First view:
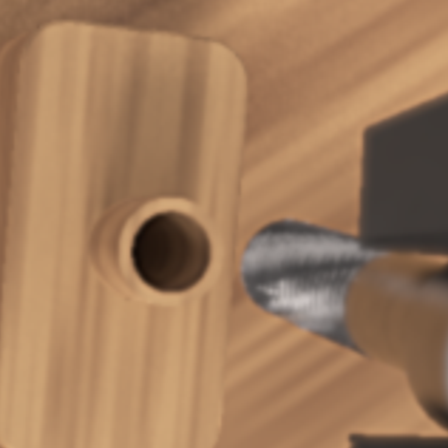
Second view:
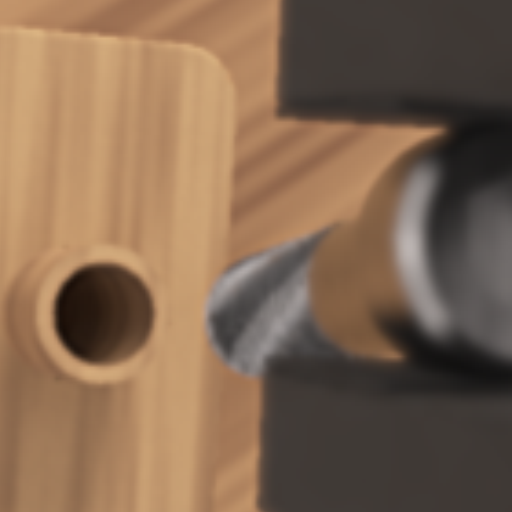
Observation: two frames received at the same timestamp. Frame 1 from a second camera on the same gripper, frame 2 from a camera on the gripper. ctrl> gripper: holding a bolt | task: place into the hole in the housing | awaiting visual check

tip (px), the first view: (284, 267)
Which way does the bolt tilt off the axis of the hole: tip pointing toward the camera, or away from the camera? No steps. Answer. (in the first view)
toward
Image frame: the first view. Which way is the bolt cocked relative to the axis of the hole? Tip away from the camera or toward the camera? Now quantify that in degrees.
3° toward
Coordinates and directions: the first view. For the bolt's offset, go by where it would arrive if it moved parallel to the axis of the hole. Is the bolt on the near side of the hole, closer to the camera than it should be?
Yes
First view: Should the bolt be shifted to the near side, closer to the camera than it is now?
No
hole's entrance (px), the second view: (103, 314)
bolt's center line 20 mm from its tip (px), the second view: (364, 289)
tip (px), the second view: (262, 317)
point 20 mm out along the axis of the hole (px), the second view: (176, 316)
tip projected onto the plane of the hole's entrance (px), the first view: (164, 252)
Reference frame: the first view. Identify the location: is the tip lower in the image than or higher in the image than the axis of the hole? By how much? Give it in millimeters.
0 mm
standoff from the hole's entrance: 37 mm
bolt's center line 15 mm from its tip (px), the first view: (358, 293)
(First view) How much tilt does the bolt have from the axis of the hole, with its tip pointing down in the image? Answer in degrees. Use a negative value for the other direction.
-5
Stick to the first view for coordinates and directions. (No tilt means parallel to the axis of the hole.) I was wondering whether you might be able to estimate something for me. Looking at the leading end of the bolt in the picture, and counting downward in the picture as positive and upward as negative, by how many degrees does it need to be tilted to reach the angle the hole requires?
+5°
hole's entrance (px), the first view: (171, 252)
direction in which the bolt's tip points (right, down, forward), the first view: [-0.38, -0.20, 0.90]
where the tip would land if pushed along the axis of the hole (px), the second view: (112, 313)
